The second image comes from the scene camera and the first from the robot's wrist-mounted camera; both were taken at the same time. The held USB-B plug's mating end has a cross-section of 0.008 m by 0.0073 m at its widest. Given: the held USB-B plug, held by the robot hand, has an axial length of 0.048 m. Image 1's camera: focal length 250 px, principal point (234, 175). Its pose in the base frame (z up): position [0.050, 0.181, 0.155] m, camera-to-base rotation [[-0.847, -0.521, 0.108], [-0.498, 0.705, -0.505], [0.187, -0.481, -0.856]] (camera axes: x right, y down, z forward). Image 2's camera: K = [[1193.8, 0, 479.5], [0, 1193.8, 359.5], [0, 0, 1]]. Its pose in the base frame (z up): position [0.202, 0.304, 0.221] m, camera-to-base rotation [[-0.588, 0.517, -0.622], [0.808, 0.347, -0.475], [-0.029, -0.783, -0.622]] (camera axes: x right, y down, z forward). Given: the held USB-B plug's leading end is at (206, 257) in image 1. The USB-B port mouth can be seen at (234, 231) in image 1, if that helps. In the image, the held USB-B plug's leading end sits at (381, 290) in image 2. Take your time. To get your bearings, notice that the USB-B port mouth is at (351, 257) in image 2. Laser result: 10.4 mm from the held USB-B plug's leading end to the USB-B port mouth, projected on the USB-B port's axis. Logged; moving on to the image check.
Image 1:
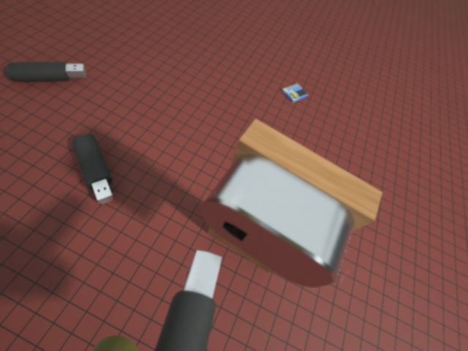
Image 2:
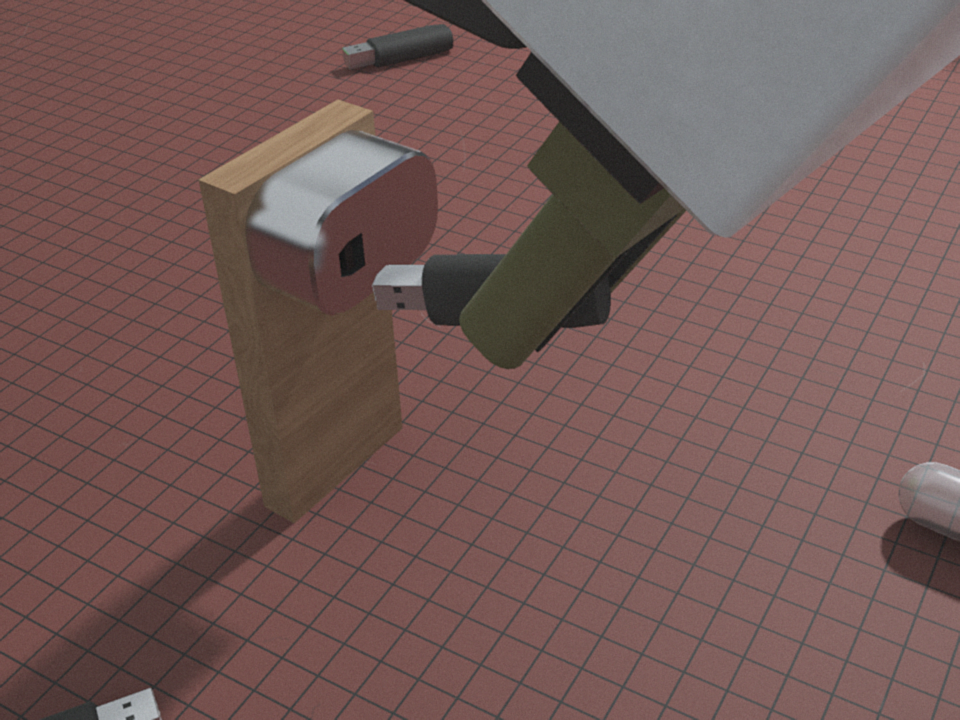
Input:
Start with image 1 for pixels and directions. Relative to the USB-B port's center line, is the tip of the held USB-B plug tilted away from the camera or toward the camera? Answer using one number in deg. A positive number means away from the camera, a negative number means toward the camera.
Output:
12

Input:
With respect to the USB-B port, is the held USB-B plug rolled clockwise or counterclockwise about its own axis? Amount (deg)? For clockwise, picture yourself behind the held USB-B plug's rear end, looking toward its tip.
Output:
clockwise, 7°

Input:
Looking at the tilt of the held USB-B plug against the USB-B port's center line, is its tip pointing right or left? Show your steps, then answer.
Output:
Tip at (206, 257)
20 mm back along its center line: (184, 334)
If it were straight, that would be at (162, 325)
The difference has a component of 22.8 px right
At about 4.07 px/mm, that's 22.8 / 4.07 = 5.6 mm
Its rear end leans asin(5.6 / 20) = 16° that way, so its tip points left
Final answer: left

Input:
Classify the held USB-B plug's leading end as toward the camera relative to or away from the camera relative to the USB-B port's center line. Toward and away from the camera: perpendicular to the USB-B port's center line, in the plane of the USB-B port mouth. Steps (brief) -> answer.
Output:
Image 1: tip at (206, 257), USB-B port at (234, 231)
Image 2: tip at (381, 290), USB-B port at (351, 257)
Let g be the gap along the axis, d the offset away from image 1's camera, and s the offset to the right in image 1
s ≈ -2.9 mm
In image 1 it looks 10.7 mm out along the axis: 0.94 g + 0.34 d + 0.01 s = 10.7
In image 2 it looks 4.0 mm across the axis (down is positive): 0.75 d - 0.67 s = 4.0
Solving: g = 10.4 mm, d = 2.7 mm
Final answer: away
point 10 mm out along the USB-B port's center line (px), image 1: (216, 259)
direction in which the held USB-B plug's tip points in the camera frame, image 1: [0.19, -0.72, 0.67]
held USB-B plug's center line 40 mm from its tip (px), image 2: (563, 290)
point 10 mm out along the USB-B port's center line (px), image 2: (388, 271)
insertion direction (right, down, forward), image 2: [-0.81, -0.35, 0.48]
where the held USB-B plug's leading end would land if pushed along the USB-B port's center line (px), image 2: (344, 274)
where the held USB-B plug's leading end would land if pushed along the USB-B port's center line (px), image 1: (224, 228)

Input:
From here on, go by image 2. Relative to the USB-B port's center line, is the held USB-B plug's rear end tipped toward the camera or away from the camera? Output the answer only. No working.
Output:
away

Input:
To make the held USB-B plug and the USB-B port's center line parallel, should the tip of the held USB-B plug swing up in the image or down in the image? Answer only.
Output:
up

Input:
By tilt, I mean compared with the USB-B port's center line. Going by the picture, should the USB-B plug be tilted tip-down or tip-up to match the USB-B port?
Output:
tip-up
